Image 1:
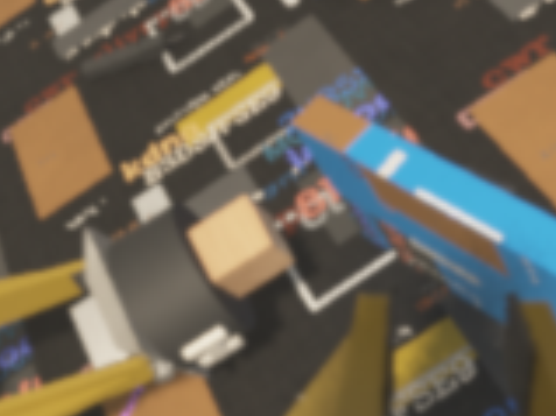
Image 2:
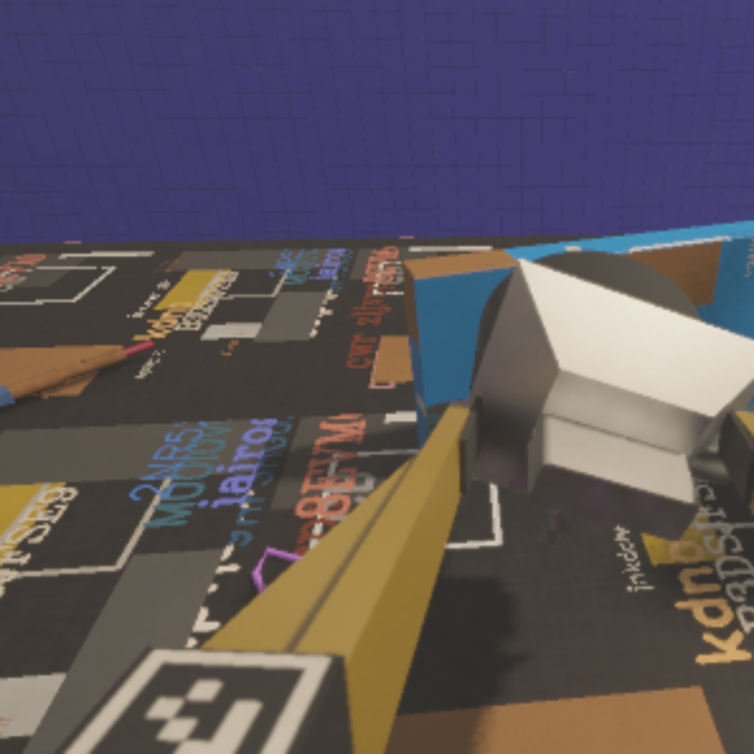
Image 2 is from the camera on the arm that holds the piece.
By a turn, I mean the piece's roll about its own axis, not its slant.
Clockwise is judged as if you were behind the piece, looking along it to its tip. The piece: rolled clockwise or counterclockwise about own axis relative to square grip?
Clockwise
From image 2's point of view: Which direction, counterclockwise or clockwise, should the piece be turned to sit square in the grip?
Counterclockwise
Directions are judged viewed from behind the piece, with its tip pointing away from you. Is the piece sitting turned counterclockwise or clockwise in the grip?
Clockwise
